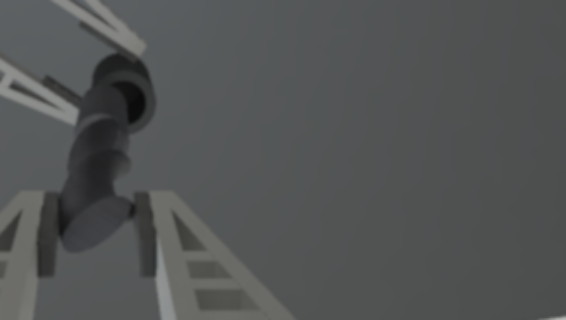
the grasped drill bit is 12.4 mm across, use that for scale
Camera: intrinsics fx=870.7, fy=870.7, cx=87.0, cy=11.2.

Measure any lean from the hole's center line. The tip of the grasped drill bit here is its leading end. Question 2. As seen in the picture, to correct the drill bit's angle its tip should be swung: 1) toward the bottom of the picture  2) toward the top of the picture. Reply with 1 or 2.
2
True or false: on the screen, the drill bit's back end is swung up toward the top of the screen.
True
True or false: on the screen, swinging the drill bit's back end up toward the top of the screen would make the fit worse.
True
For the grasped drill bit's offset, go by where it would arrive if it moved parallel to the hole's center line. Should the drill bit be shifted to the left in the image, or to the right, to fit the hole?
It should be shifted to the right.
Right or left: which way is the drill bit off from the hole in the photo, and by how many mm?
Left, 5.6 mm
